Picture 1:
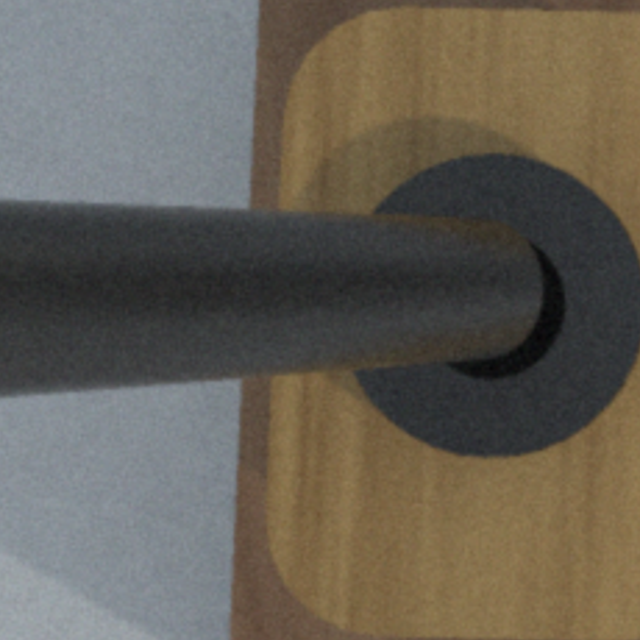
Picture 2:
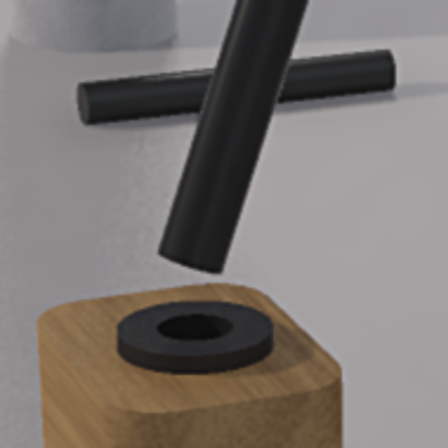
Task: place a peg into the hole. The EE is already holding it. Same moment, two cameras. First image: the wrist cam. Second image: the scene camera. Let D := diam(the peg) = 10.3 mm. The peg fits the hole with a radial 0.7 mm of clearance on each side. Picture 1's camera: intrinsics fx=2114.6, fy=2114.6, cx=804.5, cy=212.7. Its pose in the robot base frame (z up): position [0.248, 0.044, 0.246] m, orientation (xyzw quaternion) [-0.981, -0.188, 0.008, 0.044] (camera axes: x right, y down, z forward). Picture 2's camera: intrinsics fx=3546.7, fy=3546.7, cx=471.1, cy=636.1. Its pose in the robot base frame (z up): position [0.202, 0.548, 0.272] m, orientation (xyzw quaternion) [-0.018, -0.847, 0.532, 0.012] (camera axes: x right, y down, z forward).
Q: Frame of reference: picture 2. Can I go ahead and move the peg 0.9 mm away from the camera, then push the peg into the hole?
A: No. Swing the peg's rear end 19° left and 11° toward the camera, pivoting on its tip. Then make that move, and slide it straight in.
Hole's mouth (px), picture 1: (491, 304)
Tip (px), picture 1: (480, 288)
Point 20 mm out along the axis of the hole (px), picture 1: (448, 291)
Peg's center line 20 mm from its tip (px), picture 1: (319, 291)
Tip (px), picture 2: (189, 263)
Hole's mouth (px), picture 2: (195, 327)
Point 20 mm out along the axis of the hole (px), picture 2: (190, 201)
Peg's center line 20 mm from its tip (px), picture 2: (229, 136)
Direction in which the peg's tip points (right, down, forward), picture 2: [-0.32, 0.92, 0.21]
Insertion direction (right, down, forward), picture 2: [0.00, 0.90, 0.43]
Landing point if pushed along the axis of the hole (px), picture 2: (192, 329)
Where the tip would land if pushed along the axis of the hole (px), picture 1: (500, 295)
